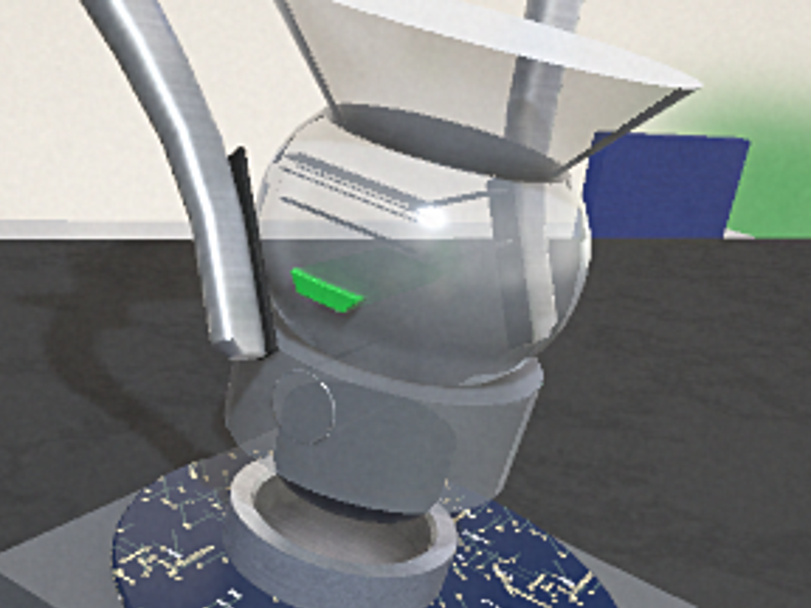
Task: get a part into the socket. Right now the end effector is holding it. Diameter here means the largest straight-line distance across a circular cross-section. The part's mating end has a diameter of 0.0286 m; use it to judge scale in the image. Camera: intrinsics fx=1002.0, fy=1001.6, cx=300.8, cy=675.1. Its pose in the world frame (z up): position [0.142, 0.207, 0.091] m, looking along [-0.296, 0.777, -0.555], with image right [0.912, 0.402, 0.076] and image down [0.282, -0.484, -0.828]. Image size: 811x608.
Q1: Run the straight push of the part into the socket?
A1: Yes. It's lined up and straight, so guide it straight in.
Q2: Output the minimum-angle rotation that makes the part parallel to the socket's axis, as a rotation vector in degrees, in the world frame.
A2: [0, 0, 0]
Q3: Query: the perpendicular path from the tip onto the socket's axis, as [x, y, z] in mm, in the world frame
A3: [-0.3, 0.2, 0.1]
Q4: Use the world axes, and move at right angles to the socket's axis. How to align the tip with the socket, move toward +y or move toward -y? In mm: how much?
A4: 0 mm
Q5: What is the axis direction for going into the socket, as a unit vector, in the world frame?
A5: [-0.15, 0.03, -0.99]
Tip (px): (355, 479)
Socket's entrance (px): (345, 510)
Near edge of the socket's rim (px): (333, 555)
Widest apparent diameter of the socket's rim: 181 px
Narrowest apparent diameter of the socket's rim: 87 px
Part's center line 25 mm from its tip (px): (394, 334)
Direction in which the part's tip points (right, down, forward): [-0.21, 0.76, 0.61]
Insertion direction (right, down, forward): [-0.21, 0.76, 0.61]
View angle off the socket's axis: 61.8 deg
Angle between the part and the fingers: 38.0 deg
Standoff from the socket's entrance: 6 mm
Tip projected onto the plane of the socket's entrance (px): (346, 511)
